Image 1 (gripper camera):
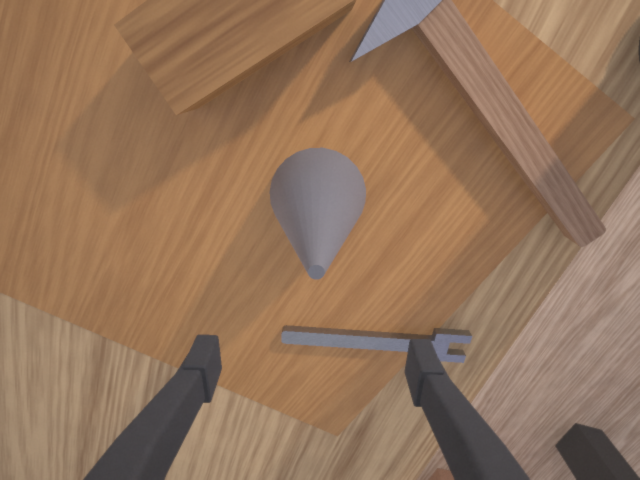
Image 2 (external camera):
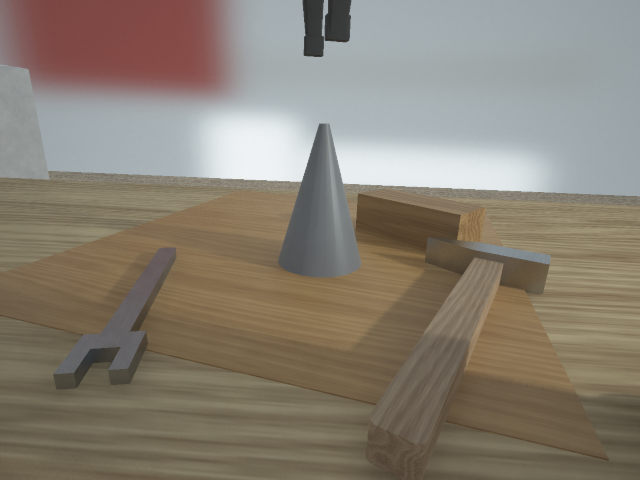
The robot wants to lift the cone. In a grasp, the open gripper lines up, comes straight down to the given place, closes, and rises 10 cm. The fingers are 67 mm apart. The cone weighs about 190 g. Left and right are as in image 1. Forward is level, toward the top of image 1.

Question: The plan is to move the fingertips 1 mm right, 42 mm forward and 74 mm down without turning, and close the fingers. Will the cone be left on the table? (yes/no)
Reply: yes

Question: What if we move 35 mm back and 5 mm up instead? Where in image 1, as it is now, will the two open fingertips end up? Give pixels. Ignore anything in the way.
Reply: [227, 430] and [400, 433]

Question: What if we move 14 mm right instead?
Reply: [258, 352] and [444, 356]
